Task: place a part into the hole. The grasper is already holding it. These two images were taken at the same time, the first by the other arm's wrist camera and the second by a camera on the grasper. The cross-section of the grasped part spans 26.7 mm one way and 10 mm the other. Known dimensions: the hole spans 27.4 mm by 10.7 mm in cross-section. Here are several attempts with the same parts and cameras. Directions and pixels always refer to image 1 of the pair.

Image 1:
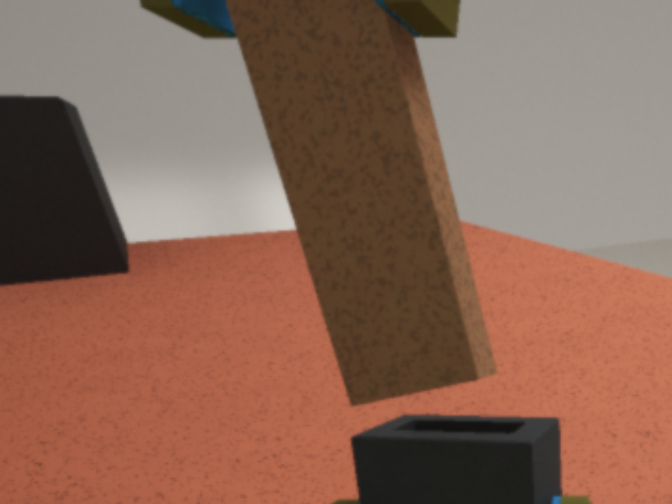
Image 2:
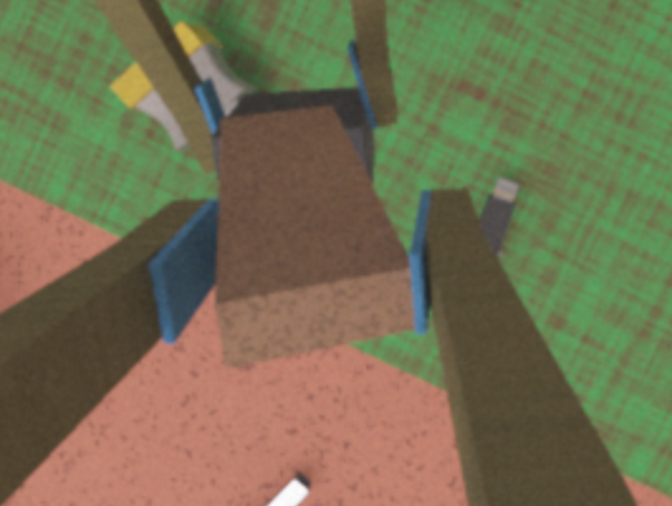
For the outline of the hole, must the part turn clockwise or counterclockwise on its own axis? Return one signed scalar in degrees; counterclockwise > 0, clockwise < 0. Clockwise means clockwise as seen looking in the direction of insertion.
0
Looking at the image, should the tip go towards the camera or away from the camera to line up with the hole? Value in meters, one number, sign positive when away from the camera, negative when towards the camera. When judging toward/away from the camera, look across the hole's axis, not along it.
0.0130
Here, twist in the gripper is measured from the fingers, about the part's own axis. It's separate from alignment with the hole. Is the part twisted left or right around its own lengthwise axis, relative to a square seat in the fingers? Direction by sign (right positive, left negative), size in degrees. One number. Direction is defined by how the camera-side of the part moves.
0
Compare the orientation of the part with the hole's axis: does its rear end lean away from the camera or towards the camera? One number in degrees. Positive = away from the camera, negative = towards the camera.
6

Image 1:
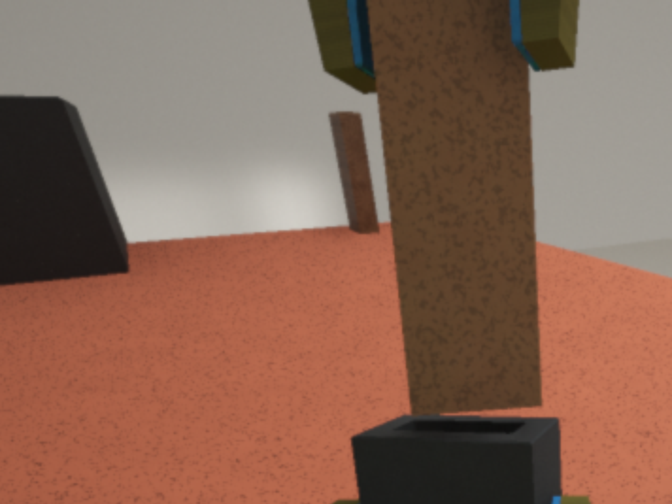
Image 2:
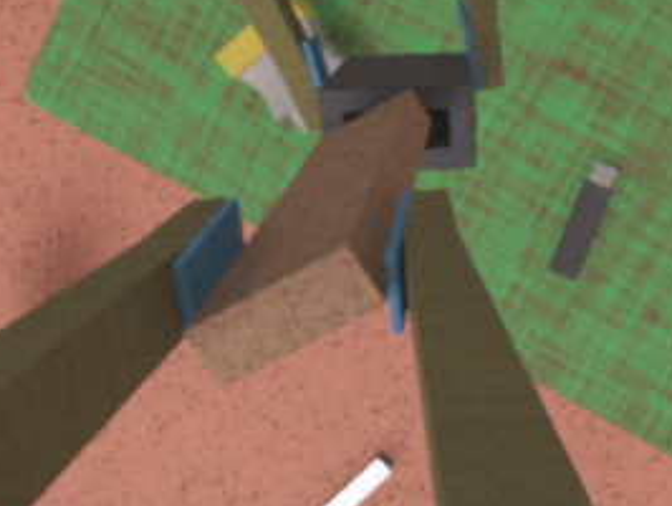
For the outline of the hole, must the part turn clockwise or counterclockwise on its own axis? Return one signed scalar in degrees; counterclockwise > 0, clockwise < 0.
-27
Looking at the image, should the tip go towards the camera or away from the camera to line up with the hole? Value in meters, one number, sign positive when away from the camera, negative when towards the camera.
0.0034
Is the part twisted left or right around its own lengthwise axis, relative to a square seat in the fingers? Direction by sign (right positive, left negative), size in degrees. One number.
27
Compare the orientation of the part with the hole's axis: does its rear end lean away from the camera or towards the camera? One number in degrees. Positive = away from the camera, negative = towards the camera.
0

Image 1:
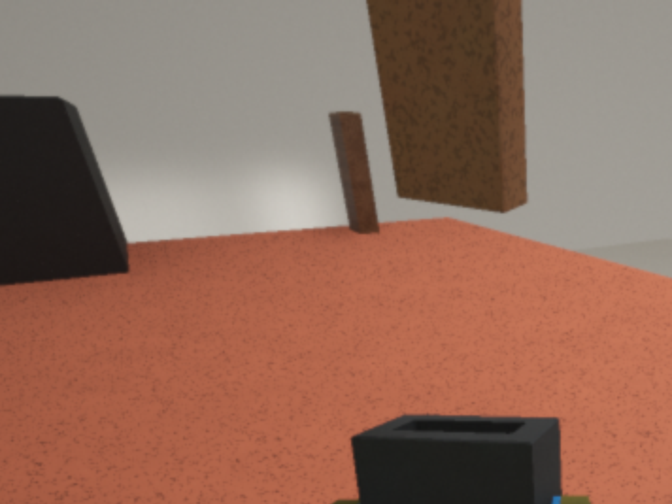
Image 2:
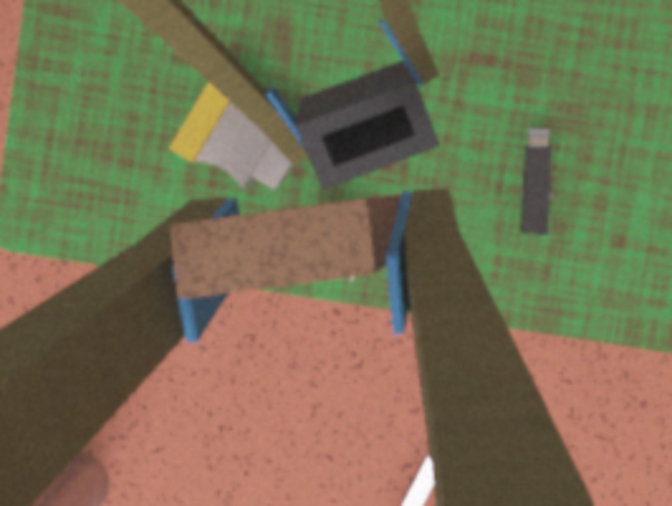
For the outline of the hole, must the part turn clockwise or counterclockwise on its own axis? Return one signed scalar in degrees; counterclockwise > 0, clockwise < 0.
13
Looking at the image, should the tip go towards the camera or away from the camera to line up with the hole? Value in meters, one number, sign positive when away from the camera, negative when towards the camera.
-0.0092
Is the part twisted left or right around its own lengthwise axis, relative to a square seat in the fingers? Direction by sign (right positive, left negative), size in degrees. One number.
5
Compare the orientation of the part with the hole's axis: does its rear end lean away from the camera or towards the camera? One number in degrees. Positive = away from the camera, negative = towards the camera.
-21
